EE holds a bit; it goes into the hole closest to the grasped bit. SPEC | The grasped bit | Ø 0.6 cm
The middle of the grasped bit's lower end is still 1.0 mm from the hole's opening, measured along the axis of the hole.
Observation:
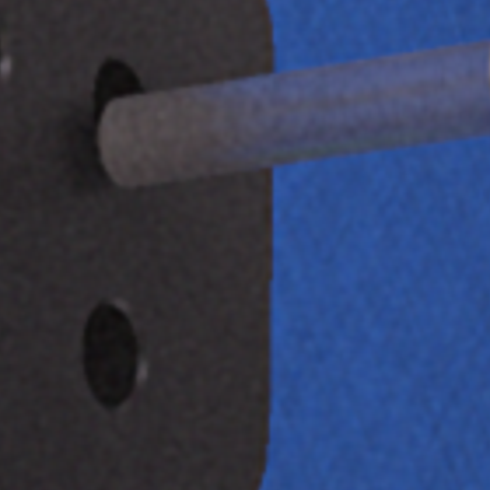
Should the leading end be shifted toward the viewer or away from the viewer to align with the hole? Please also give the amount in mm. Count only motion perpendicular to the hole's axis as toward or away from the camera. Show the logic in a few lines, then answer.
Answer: Leading end at x=115, y=143, hole at x=125, y=107
Gap along the axis ≈ 1.0 mm
Pushed straight in, it lands at x=104, y=145
Its miss has a component of 26.4 px toward the viewer
Scale that way ≈ 8.32 px/mm
Offset = 26.4 / 8.32 = 3.2 mm
So: away, 3.2 mm

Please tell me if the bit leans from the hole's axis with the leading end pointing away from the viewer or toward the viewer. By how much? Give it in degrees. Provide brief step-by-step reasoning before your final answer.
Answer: If it were straight, the bit would be seen about 56° from end-on
It's seen about 59° from end-on
Its rear end leans 59 - 56 = 3° away from the viewer, so its leading end points toward the viewer
So: toward, 3°

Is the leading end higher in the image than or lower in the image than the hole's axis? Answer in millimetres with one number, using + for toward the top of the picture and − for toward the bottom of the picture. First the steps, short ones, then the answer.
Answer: Leading end at x=115, y=143, hole at x=125, y=107
Gap along the axis ≈ 1.0 mm
Pushed straight in, it lands at x=104, y=145
Its miss has a component of 34.7 px toward the bottom of the picture
Scale that way ≈ 14.83 px/mm
Offset = 34.7 / 14.83 = 2.3 mm
So: -2.3

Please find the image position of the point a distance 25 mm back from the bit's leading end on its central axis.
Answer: x=454, y=93

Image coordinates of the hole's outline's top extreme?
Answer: x=118, y=58

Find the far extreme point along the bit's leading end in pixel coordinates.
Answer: x=133, y=140

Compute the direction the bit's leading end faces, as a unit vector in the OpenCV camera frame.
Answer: [-0.91, 0.19, 0.36]

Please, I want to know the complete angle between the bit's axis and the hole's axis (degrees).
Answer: 3°
